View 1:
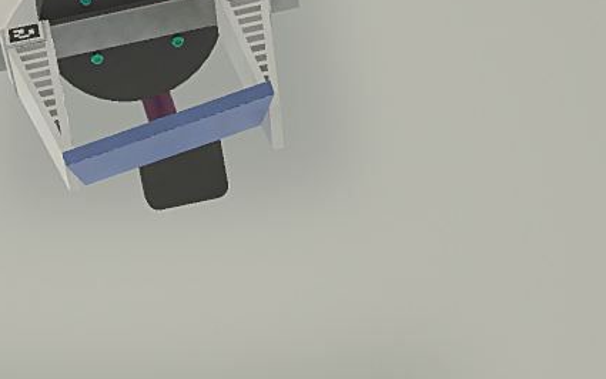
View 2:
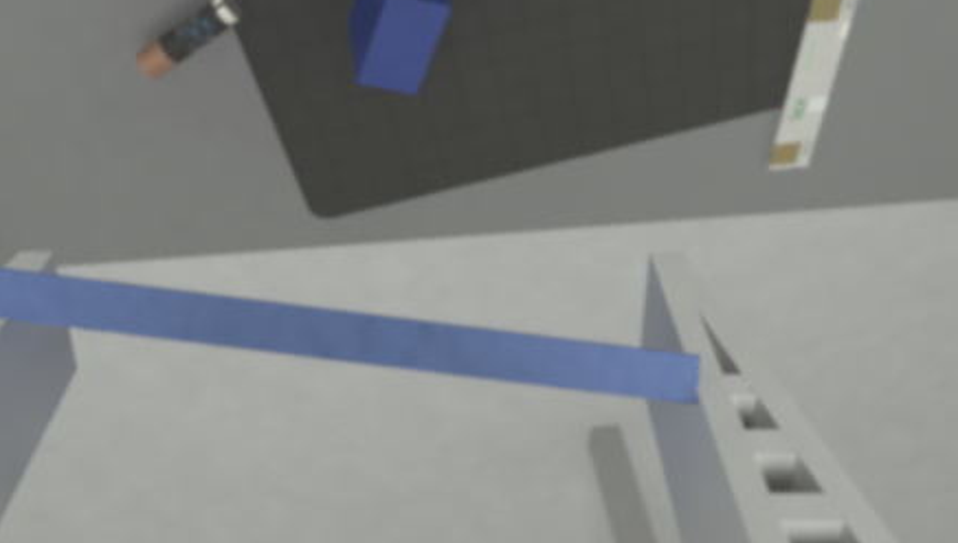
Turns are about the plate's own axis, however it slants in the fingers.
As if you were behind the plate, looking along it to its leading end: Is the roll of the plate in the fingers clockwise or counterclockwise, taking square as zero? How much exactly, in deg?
7° clockwise
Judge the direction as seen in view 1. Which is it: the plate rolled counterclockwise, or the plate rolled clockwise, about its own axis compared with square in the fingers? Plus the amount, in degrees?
7° counterclockwise
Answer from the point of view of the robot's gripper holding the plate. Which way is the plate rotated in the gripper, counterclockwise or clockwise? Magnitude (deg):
7° clockwise
